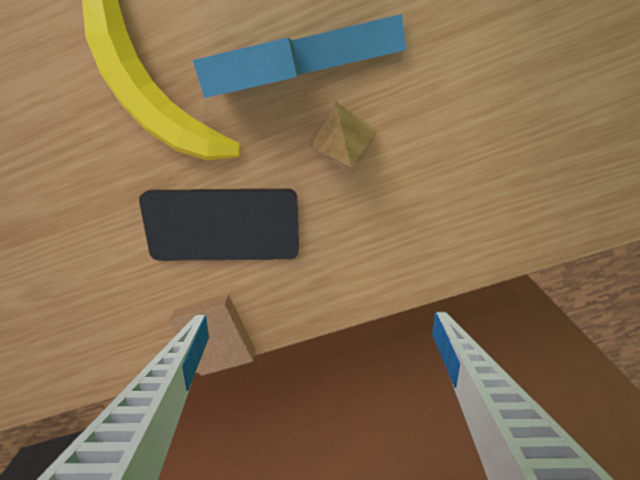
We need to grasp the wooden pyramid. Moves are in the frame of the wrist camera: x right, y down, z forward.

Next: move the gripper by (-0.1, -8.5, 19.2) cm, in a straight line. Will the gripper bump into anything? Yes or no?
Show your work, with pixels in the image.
Path of the gripper's tip: (320, 325) to (319, 177)
Height above the table: 24.1 cm to 3.1 cm
Nothing is in the way.
Answer: No

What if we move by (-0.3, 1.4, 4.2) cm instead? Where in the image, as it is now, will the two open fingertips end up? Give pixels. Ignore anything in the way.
(225, 338) and (403, 336)

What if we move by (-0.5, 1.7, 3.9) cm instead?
(220, 344) and (400, 342)
